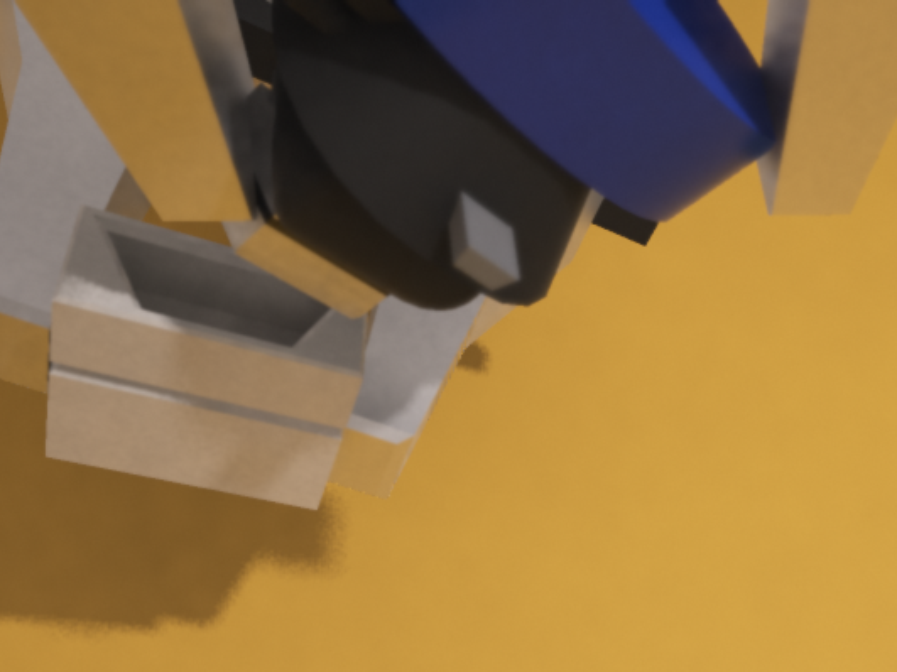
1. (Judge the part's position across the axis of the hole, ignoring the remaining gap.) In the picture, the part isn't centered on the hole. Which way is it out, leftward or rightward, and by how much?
Rightward, 5.0 mm
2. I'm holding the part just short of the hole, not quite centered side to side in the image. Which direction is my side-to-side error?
Rightward.
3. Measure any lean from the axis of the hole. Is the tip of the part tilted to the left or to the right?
The tip is tilted to the left.
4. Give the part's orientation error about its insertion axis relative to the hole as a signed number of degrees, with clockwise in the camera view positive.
-8°
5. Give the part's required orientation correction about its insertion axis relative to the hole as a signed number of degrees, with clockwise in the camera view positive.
8°
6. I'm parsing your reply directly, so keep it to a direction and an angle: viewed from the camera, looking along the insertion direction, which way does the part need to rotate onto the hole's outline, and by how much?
clockwise 8°
